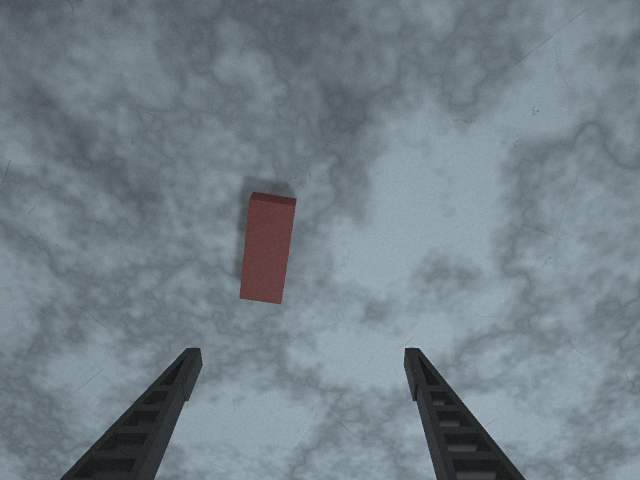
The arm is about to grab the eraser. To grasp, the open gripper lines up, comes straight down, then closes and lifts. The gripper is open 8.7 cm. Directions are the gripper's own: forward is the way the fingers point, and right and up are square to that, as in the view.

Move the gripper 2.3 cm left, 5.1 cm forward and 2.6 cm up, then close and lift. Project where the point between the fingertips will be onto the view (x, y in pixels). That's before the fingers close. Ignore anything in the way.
[260, 252]

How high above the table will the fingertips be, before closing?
0.9 cm

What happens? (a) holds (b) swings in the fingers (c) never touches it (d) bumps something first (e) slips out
a

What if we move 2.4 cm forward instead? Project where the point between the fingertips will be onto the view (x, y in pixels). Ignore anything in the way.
[305, 323]

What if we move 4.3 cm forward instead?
[306, 303]

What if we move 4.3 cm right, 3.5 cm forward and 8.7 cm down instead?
[382, 438]

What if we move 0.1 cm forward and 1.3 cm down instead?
[303, 377]

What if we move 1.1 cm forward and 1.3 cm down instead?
[304, 363]

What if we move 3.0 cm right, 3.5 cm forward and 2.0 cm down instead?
[363, 343]

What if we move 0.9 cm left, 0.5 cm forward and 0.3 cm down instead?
[282, 355]
